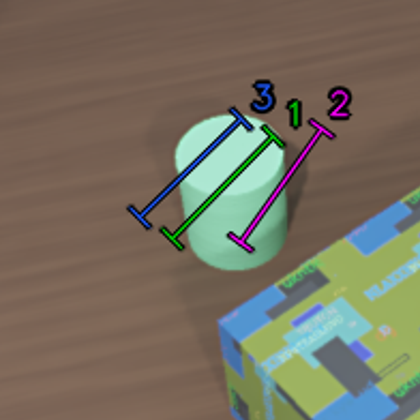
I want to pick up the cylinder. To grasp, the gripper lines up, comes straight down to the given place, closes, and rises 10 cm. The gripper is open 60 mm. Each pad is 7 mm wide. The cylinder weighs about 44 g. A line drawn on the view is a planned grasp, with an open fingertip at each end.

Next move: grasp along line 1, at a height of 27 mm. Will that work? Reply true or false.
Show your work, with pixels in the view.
Open fingertips: (172, 238) and (273, 136)
Way in: clear.
The fingers overlap it by 17 mm from their tips.
Width at the pads: 37 mm
Once gripped, the pads press on it head-on.
Weight: about 44 g
Center of mass: (233, 193), 2 mm horizontally from the middle of where it's gripped
The pads can hold that.
Answer: true
